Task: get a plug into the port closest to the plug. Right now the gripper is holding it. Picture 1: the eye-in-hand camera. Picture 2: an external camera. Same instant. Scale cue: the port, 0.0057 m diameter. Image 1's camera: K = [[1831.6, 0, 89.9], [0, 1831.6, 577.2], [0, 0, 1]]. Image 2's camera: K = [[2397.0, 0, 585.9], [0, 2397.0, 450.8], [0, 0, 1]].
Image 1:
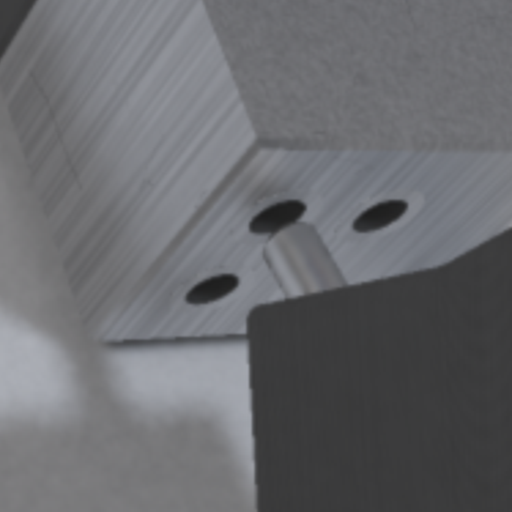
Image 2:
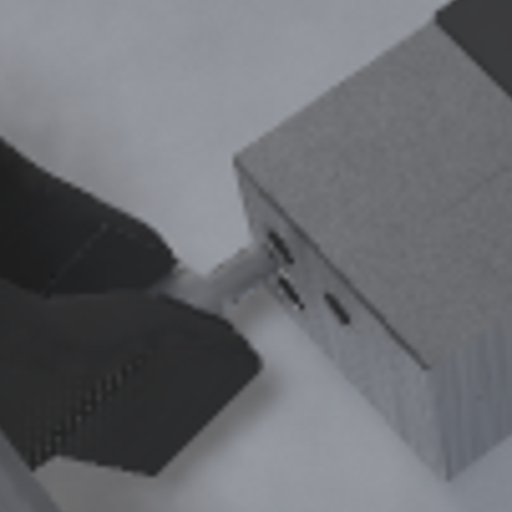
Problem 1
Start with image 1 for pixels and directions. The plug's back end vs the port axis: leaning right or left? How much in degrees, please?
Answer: Right, 7°
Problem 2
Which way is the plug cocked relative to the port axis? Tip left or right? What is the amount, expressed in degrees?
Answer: Left, 7°
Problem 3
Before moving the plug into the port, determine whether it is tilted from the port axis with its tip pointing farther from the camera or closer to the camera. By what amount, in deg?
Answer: Farther, 3°
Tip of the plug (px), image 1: (285, 235)
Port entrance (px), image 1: (277, 217)
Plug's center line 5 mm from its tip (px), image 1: (309, 277)
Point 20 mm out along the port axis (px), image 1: (351, 404)
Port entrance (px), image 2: (281, 247)
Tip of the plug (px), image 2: (268, 256)
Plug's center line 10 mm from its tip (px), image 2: (209, 296)
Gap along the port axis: 2.1 mm
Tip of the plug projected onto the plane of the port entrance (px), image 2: (281, 247)
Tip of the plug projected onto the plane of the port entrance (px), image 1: (277, 216)
